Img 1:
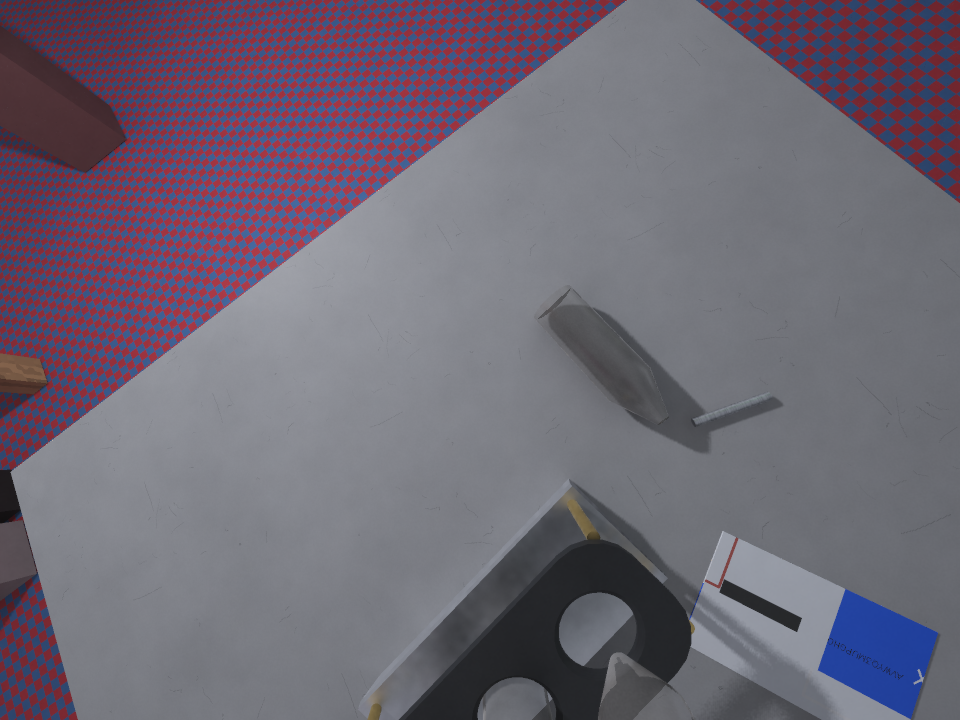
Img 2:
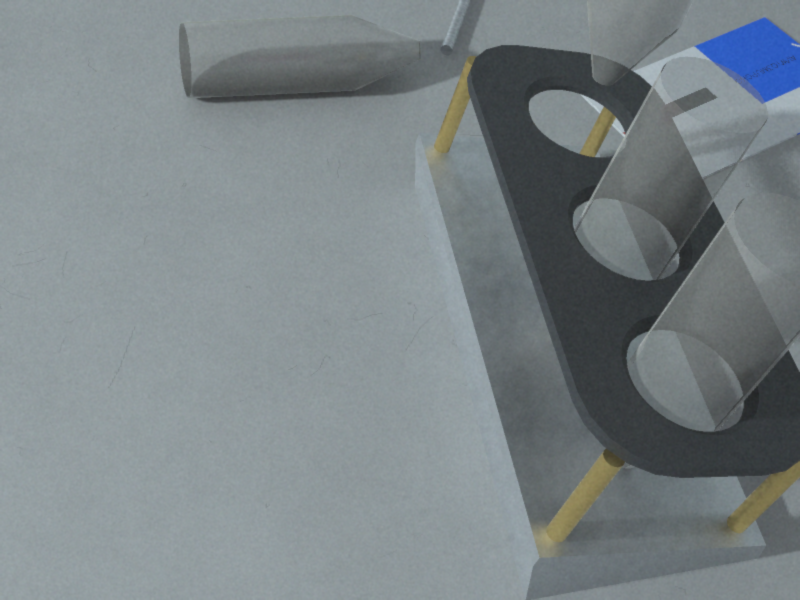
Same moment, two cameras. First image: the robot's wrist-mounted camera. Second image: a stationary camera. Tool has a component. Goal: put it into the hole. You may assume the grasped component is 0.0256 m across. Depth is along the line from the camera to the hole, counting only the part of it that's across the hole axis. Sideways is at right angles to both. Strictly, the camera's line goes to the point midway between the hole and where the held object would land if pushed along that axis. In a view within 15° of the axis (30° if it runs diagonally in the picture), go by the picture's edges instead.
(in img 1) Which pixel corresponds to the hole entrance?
(599, 635)
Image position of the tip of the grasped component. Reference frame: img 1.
(619, 662)
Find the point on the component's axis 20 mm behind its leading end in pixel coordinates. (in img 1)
(640, 714)
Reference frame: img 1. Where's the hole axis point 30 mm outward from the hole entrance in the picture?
(632, 709)
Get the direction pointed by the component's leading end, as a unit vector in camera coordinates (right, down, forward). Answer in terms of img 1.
[0.05, 0.04, 1.00]
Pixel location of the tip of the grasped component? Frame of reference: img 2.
(603, 77)
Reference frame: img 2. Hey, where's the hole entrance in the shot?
(581, 115)
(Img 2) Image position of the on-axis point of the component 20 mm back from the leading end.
(630, 16)
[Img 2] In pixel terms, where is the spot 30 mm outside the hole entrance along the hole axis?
(626, 26)
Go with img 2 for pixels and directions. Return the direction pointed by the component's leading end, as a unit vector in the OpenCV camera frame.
[-0.20, 0.63, 0.75]
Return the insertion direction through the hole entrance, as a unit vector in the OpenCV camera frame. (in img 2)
[-0.27, 0.64, 0.72]
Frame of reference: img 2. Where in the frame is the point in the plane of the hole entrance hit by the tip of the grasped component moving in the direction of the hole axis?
(586, 112)
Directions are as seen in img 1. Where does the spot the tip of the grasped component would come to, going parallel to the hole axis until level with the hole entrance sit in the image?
(607, 636)
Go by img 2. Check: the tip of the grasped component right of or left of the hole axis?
right
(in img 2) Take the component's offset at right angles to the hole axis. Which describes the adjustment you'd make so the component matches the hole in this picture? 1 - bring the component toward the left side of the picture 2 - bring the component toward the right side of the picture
1
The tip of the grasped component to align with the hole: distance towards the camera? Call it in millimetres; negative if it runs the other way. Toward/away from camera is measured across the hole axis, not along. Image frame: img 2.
2.6
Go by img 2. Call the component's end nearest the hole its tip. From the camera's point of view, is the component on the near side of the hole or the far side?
The far side.
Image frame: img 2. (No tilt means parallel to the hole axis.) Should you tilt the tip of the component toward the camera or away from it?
toward
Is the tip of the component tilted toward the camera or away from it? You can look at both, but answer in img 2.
away
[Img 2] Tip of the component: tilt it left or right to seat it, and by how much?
Left by 3°
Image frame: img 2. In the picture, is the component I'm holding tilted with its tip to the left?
No
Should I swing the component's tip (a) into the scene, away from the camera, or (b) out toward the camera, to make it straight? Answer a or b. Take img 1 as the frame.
b
